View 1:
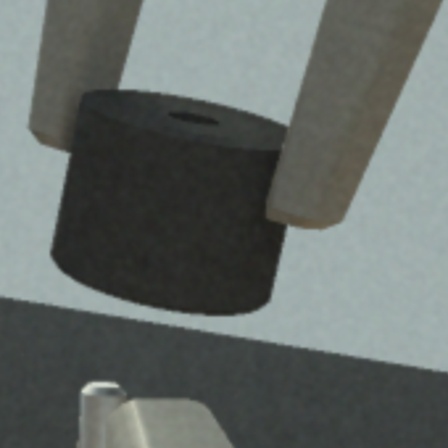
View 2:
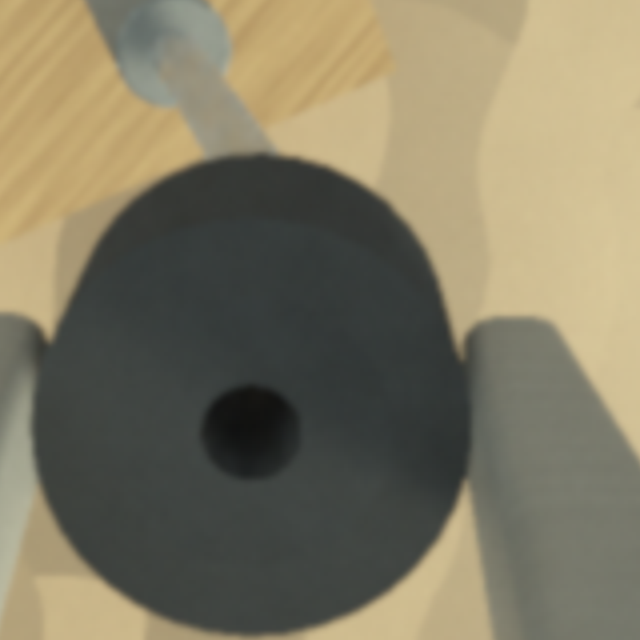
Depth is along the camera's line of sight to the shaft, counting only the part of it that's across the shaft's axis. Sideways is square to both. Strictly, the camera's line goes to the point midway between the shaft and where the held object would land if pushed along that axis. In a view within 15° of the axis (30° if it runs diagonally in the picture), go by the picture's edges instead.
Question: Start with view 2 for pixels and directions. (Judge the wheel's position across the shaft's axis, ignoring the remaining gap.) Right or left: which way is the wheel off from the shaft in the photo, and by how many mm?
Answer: Left, 6 mm

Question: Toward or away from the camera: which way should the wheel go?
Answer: Toward the camera

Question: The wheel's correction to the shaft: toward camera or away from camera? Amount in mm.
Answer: Toward camera, 5 mm.

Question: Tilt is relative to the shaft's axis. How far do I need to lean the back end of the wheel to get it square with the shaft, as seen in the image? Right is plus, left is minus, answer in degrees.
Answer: 9°

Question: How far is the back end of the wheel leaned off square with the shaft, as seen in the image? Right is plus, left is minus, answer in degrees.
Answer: -9°

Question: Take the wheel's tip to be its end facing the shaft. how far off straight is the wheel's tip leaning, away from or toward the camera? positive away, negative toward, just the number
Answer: +8°

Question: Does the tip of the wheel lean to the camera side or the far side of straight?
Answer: It leans to the far side, by 8°.
